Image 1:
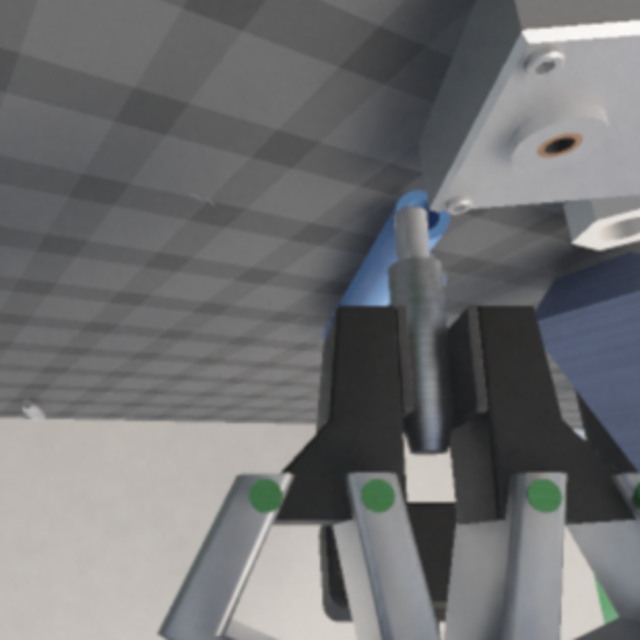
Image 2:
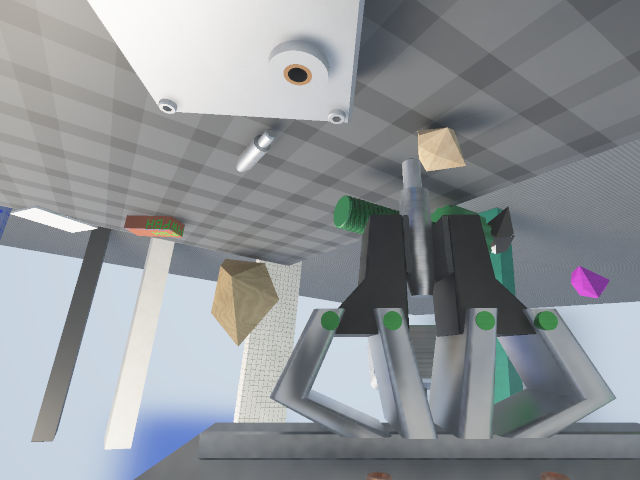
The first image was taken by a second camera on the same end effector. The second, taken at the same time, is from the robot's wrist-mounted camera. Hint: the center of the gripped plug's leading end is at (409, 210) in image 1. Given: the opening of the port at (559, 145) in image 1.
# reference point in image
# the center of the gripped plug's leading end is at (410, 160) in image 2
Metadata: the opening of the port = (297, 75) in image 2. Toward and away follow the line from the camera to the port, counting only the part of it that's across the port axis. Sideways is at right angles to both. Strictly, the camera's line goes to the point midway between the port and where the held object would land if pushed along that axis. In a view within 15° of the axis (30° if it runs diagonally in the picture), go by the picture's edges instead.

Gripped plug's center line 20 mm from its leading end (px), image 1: (418, 317)
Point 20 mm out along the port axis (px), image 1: (581, 234)
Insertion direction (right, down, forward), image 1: [-0.08, -0.96, 0.28]
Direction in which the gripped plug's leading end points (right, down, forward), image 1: [0.00, -0.96, 0.29]
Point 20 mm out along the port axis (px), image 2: (290, 132)
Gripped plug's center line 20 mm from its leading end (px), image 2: (415, 220)
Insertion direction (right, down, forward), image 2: [0.08, -0.95, 0.30]
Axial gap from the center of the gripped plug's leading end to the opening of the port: 18.7 mm
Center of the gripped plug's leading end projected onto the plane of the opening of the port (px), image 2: (411, 110)
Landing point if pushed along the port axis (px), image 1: (394, 119)

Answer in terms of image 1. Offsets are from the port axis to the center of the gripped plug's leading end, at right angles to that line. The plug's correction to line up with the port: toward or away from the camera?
Away

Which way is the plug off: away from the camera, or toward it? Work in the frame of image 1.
toward

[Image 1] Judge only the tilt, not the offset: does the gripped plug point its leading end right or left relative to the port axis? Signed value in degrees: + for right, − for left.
4

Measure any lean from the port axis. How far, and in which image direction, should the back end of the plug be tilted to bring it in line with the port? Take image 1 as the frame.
4° to the right

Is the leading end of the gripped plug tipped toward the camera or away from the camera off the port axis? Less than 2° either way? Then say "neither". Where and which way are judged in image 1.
Away

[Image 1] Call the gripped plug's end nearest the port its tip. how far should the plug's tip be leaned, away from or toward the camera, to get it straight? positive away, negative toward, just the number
-3°
